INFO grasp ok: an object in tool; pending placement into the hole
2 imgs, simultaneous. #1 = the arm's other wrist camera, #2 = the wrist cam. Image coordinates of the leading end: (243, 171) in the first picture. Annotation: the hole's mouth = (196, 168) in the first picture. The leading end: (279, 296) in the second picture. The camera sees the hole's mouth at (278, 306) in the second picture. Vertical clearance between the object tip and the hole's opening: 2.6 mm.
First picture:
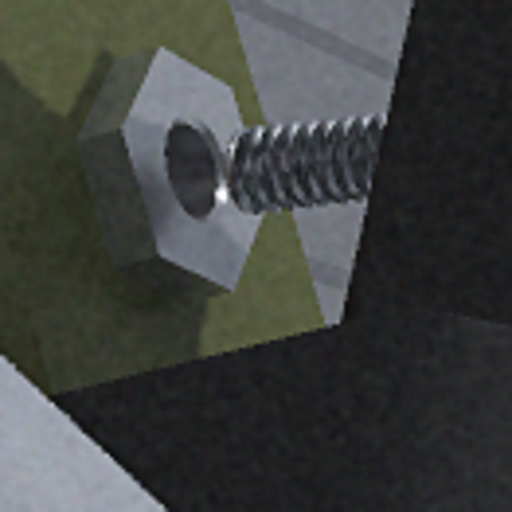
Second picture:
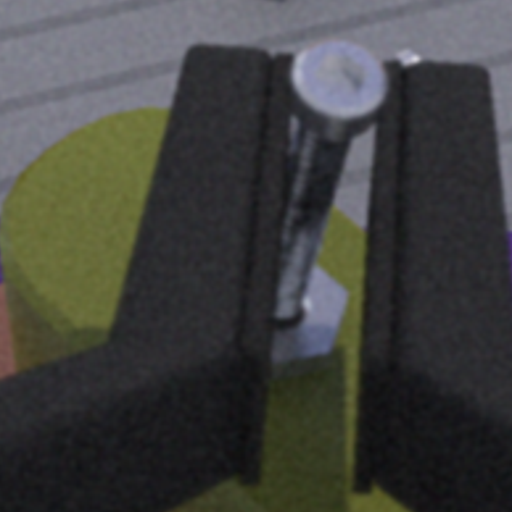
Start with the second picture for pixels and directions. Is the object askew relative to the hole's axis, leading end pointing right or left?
left
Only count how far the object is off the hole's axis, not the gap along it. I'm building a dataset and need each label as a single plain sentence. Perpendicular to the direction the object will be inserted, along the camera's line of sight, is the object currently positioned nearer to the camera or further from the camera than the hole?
It is positioned nearer to the camera.
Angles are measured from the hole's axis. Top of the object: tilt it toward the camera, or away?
Away
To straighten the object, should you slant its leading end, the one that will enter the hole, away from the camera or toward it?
toward
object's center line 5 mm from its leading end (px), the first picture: (344, 160)
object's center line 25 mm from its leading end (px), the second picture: (330, 114)
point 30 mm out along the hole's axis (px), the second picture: (290, 54)
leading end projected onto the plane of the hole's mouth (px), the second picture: (278, 315)
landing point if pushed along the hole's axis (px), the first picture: (194, 185)
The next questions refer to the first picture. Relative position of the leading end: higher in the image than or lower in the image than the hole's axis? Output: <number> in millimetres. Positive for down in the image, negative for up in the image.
0.7
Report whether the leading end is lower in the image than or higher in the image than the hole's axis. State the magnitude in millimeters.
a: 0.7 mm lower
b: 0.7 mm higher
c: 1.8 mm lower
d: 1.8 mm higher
a
